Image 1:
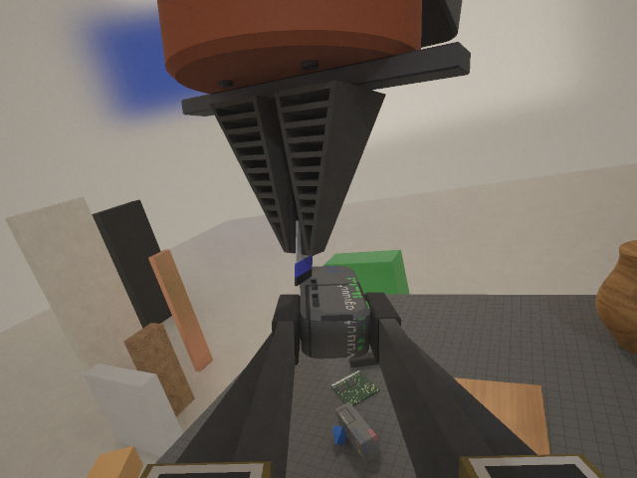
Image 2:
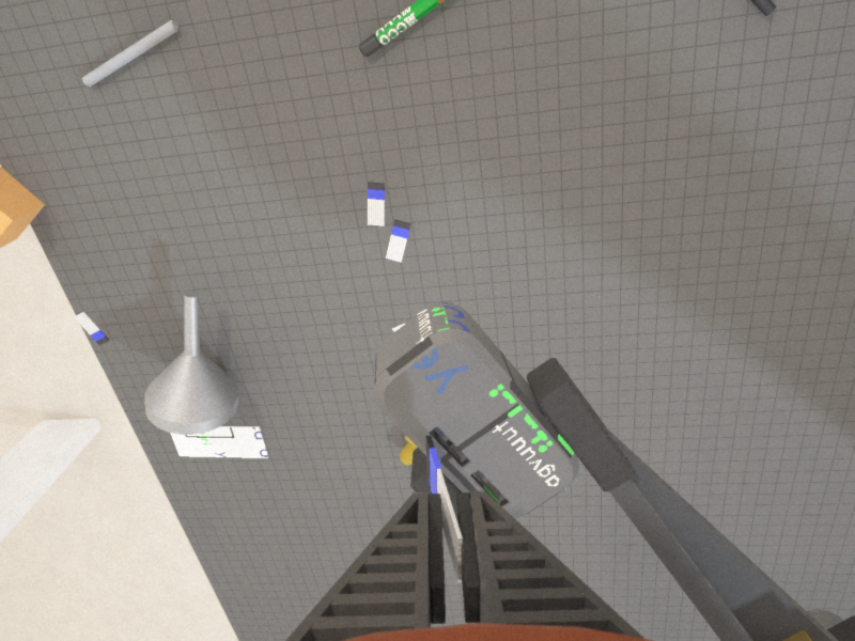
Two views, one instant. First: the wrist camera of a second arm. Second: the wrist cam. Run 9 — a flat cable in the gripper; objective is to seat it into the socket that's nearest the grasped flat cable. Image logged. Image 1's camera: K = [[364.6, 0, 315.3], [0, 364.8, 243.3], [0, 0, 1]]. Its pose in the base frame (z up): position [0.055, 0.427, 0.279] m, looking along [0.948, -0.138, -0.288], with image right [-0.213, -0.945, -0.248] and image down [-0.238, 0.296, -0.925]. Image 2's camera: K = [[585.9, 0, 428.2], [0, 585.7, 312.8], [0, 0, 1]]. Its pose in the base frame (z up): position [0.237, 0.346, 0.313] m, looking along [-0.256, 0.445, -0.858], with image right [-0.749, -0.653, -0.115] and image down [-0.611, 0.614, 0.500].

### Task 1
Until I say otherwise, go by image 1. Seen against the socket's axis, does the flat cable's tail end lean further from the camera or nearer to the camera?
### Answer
nearer
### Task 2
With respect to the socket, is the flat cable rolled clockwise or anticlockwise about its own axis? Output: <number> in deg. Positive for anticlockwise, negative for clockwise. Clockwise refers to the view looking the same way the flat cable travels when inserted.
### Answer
-37
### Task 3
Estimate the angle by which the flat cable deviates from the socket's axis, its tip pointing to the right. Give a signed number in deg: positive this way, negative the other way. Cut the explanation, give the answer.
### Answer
-3
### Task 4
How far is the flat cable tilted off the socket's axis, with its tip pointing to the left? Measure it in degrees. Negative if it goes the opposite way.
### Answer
3
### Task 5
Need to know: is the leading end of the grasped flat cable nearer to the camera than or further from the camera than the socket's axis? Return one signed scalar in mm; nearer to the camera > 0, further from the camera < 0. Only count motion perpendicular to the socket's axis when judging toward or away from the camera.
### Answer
-2
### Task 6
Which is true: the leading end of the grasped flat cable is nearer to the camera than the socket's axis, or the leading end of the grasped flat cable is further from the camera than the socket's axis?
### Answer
further
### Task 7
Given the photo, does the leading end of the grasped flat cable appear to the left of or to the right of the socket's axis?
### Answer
left
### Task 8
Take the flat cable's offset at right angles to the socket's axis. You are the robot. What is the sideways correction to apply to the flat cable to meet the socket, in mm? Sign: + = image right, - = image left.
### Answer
+4 mm
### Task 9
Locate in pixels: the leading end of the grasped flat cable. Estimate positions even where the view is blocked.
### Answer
(303, 280)
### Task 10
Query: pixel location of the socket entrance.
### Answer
(313, 283)
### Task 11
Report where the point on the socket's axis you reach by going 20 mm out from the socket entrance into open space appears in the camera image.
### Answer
(313, 234)
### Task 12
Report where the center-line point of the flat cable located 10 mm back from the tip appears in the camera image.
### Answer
(304, 258)
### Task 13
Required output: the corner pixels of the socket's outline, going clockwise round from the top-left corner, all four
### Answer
(310, 278), (316, 278), (317, 289), (311, 289)
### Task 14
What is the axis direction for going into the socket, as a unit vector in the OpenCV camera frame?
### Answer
[0.01, 0.96, 0.29]
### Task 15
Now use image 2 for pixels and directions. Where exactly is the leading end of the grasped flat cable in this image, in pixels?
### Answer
(428, 455)
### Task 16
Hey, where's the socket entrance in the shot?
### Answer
(450, 448)
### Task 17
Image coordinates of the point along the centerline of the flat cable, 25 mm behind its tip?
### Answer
(457, 553)
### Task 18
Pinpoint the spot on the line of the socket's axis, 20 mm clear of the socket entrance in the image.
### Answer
(462, 516)
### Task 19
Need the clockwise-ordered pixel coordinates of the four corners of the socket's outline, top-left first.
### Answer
(428, 433), (437, 427), (470, 462), (462, 468)
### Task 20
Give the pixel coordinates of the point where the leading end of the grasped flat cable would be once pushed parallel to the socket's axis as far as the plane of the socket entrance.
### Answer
(428, 453)
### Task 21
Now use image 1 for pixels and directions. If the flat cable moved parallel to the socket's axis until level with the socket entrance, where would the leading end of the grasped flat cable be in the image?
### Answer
(303, 282)
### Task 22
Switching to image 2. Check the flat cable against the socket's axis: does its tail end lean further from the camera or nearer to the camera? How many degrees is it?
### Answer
further, 5°
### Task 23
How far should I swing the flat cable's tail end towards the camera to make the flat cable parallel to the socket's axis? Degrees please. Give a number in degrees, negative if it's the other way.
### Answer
5
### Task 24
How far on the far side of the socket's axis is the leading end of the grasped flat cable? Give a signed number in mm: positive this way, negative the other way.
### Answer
0
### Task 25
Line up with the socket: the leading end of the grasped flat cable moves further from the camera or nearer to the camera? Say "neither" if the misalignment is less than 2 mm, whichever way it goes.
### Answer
neither
